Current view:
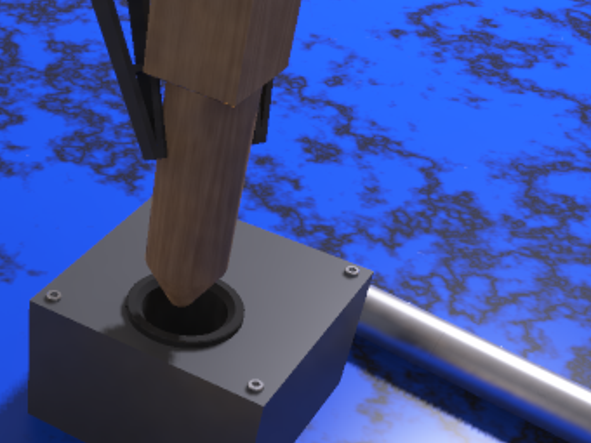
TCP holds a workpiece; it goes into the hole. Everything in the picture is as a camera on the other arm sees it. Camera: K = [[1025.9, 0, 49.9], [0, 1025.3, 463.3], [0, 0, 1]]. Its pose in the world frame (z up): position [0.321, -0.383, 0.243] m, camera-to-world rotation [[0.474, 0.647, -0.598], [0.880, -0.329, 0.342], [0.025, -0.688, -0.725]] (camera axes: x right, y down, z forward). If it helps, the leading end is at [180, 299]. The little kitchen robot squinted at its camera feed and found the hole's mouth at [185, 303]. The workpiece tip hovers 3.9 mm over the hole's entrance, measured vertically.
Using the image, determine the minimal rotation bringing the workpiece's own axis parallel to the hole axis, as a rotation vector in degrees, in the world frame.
[0, -1, 0]
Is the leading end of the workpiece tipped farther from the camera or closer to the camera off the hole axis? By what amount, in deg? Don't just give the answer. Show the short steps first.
Leading end at [180, 299]
50 mm back along its center line: [203, 149]
If it were straight, that would be at [202, 148]
The difference has a component of 1.0 px closer to the camera
At about 1.91 px/mm, that's 1.0 / 1.91 = 0.5 mm
Its back end leans asin(0.5 / 50) = 1° that way, so its leading end points farther from the camera
Answer: Farther, 1°
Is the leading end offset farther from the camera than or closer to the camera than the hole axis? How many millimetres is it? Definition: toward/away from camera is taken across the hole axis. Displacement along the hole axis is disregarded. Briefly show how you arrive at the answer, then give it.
Leading end at [180, 299], hole at [185, 303]
Gap along the axis ≈ 3.9 mm
Pushed straight in, it lands at [179, 310]
Its miss has a component of 7.1 px closer to the camera
Scale that way ≈ 2.01 px/mm
Offset = 7.1 / 2.01 = 3.5 mm
Answer: Closer, 3.5 mm
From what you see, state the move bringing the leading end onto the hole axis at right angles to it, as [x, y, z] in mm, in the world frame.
[-1.8, 3.5, 0.0]
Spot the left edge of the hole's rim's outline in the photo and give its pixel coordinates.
[142, 298]
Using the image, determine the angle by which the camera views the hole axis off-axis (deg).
53°
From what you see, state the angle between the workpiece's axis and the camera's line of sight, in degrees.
53°
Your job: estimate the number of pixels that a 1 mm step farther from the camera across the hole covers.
2.0
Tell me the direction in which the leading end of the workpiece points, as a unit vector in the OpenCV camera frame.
[-0.03, 0.68, 0.73]
